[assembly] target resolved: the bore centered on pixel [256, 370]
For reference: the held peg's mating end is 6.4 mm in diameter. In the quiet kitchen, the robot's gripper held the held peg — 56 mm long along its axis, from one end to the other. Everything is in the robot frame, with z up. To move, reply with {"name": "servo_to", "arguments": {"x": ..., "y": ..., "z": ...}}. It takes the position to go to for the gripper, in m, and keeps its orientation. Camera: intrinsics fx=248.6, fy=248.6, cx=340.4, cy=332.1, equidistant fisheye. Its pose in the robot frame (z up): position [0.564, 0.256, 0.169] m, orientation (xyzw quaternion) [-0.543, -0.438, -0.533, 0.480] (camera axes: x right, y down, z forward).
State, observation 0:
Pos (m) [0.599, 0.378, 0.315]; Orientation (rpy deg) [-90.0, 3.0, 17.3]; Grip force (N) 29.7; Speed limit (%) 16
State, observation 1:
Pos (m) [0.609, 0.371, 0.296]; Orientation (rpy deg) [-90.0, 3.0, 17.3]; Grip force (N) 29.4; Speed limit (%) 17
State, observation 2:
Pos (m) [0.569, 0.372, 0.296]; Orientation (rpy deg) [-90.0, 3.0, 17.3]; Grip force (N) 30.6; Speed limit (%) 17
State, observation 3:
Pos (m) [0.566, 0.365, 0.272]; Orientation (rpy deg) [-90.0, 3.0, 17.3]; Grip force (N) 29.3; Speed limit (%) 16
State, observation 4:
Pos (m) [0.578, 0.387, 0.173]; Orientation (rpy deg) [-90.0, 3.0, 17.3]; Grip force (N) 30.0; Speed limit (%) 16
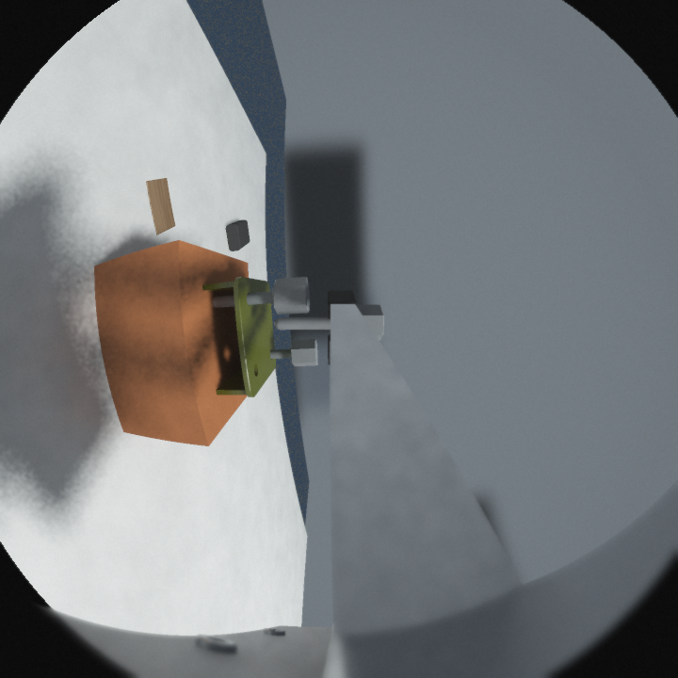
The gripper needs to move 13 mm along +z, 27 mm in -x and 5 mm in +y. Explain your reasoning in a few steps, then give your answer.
Now at [0.578, 0.387, 0.173]
Move by [-0.027, 0.005, 0.013]
x: 0.578 - 0.027 = 0.551
y: 0.387 + 0.005 = 0.392
z: 0.173 + 0.013 = 0.186
Answer: {"name": "servo_to", "arguments": {"x": 0.551, "y": 0.392, "z": 0.186}}
